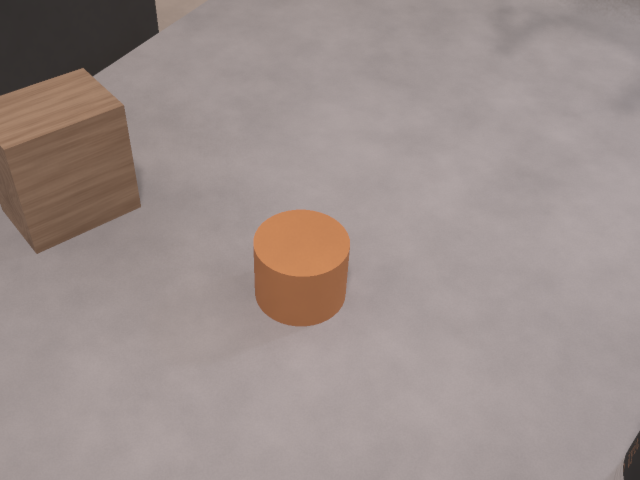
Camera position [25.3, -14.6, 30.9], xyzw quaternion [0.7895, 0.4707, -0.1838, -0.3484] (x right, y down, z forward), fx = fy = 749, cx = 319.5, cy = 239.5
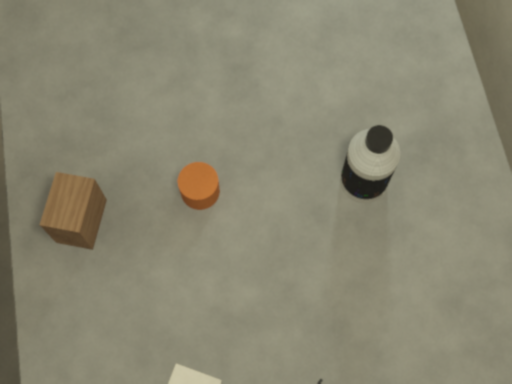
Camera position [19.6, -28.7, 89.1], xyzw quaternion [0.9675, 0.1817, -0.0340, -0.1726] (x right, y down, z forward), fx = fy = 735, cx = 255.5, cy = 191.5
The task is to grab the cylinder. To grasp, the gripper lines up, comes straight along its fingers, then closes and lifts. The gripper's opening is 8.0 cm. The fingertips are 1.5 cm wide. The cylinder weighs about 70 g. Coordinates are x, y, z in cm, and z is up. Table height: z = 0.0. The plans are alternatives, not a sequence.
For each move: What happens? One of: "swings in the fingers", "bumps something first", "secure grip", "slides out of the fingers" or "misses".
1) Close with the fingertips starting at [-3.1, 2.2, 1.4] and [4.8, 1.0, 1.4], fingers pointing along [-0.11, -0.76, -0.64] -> slides out of the fingers
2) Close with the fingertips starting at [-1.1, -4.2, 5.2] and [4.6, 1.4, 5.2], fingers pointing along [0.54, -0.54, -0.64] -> misses
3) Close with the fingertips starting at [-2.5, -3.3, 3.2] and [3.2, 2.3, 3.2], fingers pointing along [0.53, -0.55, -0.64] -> secure grip
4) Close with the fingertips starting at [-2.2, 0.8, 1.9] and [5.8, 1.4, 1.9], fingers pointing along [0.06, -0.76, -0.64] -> slides out of the fingers
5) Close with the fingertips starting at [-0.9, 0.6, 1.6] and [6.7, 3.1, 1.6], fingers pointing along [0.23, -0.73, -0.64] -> bumps something first
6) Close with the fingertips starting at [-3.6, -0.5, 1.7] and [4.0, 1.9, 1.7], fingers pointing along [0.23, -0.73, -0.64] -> secure grip
